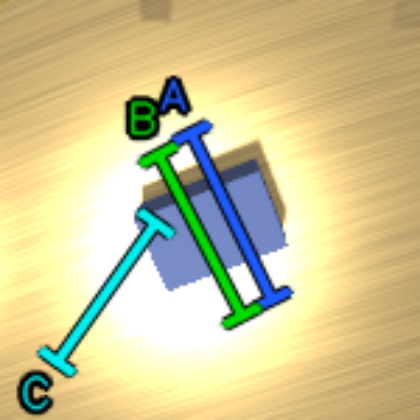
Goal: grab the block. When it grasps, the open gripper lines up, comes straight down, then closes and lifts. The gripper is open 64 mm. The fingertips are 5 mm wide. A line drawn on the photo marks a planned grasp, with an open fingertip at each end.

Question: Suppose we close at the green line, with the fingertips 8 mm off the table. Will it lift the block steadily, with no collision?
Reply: Yes.
